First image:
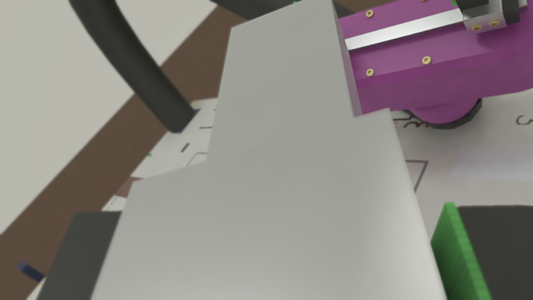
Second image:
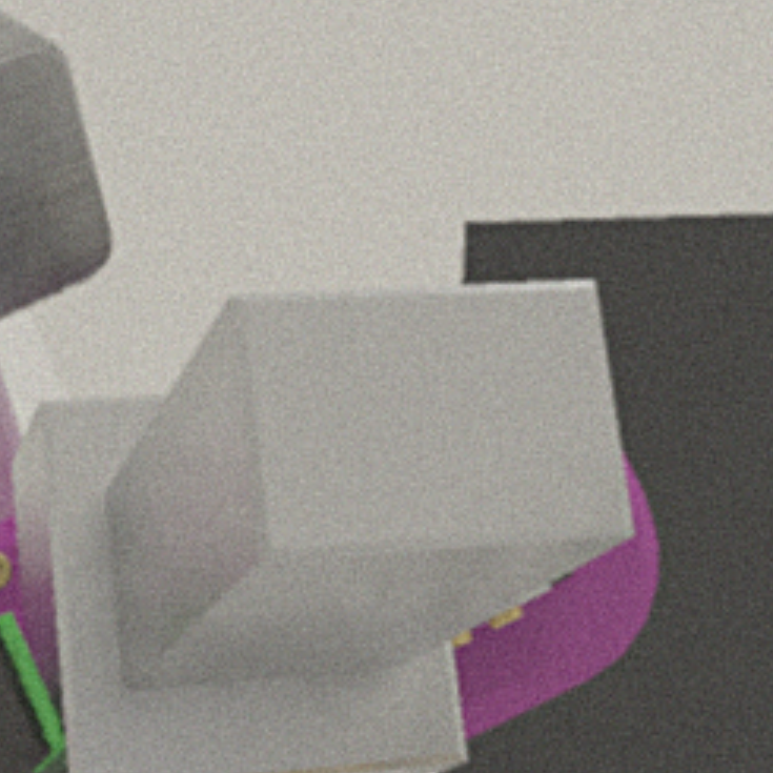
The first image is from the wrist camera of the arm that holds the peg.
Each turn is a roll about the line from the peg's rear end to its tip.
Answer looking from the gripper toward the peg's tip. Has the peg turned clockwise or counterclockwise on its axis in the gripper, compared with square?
Counterclockwise
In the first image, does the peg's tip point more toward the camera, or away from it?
Away
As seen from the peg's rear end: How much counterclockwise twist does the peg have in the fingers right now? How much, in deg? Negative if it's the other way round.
19.1
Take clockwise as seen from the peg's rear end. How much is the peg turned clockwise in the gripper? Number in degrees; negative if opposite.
-19.1
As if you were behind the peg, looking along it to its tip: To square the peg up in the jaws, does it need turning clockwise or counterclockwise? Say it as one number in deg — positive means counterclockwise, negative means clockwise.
-19.1
